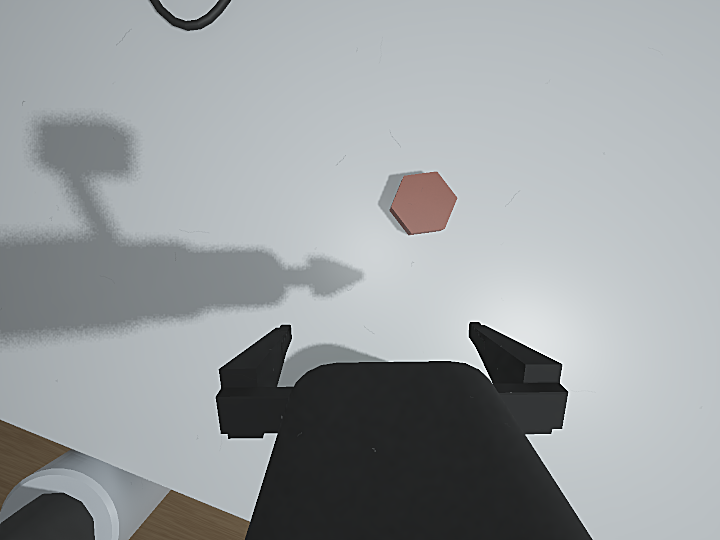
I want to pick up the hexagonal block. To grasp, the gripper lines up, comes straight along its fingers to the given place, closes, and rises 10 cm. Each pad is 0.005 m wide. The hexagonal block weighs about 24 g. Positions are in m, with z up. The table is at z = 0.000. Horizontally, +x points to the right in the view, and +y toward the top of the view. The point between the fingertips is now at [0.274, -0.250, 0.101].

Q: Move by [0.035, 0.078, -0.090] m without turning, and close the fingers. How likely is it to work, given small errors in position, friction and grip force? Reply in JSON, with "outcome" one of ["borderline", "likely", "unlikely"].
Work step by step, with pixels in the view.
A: Open fingertips: [360, 206] and [477, 204]
Their height above the table: 0.011 m
Way in: clear.
The fingers overlap it by 0.006 m from their tips.
Width at the pads: 0.048 m
Once gripped, the pads press on it about 10° from head-on.
Weight: about 24 g
Center of mass: [422, 204]
The pads can hold that.
Answer: {"outcome": "likely"}
